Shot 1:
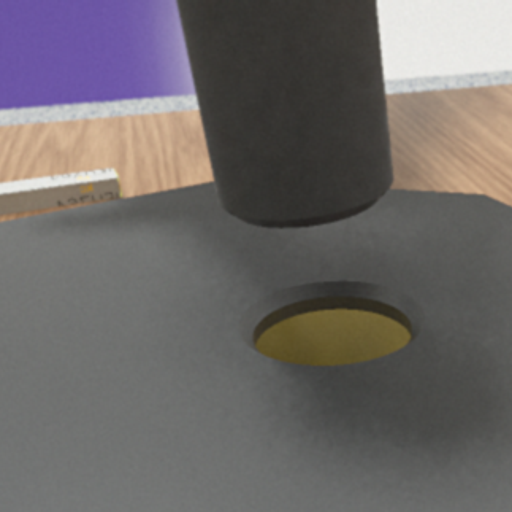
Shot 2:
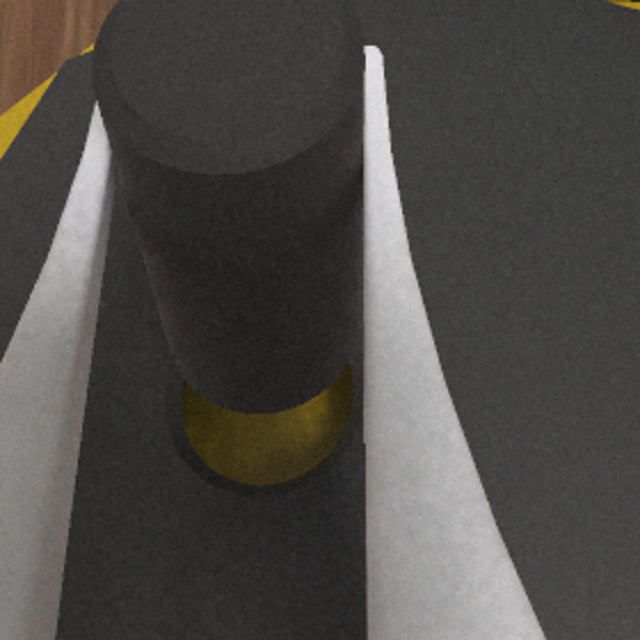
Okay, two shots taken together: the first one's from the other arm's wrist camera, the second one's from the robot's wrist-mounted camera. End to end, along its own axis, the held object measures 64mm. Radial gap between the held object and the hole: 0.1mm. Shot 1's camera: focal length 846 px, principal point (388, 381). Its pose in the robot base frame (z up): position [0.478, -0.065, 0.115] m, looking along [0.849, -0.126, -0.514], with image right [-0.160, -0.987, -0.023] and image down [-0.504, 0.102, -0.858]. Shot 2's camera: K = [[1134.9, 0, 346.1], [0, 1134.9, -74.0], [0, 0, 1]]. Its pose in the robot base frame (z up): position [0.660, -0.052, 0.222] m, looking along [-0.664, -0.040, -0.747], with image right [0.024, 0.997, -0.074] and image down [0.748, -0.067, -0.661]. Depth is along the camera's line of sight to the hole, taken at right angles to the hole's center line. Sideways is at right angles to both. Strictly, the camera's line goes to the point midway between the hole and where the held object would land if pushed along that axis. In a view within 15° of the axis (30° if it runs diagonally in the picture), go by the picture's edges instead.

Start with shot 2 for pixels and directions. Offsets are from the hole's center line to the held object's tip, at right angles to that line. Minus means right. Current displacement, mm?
-2.8 mm
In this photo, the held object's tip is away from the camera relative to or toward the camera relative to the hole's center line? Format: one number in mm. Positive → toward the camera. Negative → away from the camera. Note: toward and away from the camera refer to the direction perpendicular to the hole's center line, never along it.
-0.5
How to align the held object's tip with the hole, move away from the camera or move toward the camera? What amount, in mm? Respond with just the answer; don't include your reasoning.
0.5 mm toward
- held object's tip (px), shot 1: (308, 200)
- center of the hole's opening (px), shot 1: (332, 319)
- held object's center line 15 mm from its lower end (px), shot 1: (292, 94)
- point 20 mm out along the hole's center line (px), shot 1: (324, 198)
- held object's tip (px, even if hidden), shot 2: (264, 321)
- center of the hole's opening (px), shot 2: (265, 387)
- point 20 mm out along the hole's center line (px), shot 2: (246, 333)
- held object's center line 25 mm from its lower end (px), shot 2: (253, 234)
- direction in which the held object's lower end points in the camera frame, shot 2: [0.00, 0.67, 0.75]
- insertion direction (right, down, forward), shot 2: [0.07, 0.66, 0.75]
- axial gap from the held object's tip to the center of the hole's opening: 20.3 mm
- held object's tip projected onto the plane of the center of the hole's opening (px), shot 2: (282, 376)
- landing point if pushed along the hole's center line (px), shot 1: (317, 324)
